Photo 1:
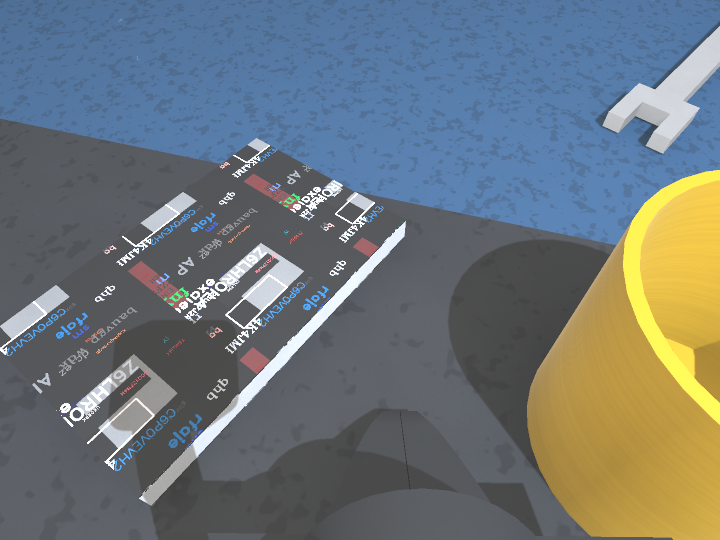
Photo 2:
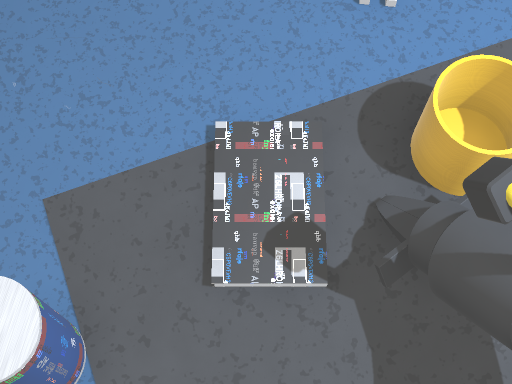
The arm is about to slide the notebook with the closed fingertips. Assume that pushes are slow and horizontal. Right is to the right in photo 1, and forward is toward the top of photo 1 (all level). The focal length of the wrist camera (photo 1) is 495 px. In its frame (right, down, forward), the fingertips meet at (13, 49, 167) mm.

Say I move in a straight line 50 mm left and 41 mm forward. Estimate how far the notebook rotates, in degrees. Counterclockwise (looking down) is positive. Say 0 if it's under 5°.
0
